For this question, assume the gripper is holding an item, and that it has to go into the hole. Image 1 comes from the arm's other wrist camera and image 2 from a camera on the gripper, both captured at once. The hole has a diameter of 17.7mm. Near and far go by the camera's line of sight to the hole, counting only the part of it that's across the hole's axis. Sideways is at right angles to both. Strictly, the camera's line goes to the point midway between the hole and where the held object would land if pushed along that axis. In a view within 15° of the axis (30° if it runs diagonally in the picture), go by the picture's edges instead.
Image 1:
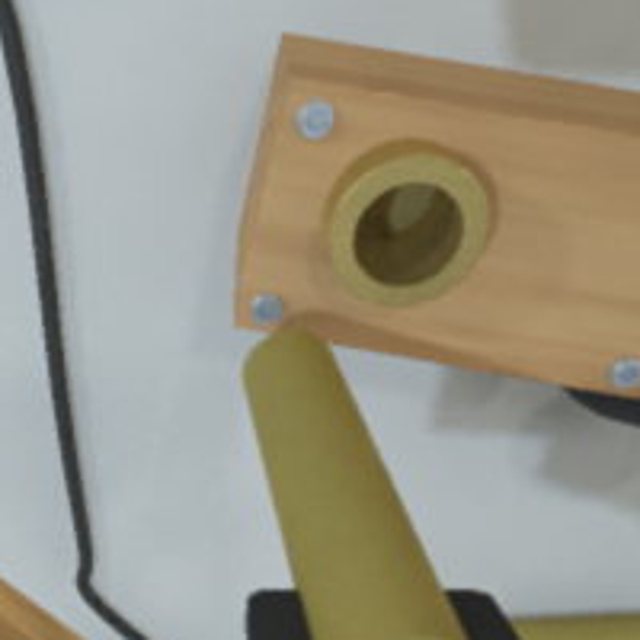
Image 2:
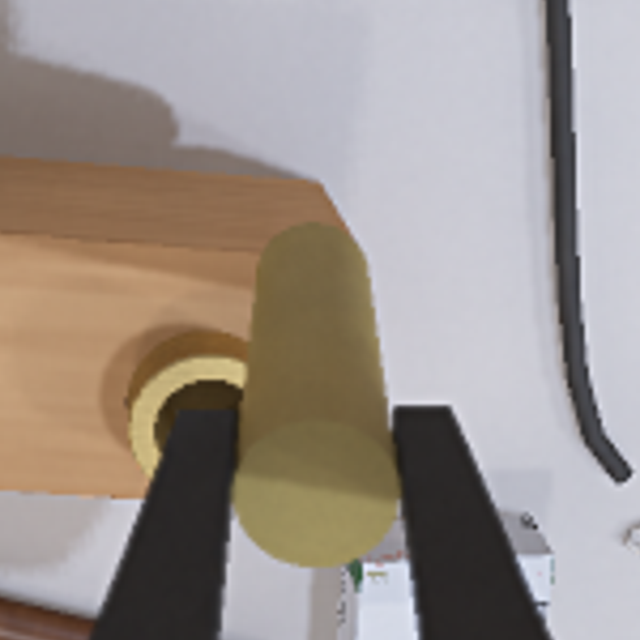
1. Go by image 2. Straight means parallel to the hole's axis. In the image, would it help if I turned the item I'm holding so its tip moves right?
No
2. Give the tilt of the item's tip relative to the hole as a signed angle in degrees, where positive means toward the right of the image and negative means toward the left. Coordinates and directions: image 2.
+7°
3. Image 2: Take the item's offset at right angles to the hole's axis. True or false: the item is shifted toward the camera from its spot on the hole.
True
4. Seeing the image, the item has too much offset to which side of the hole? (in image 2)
The right
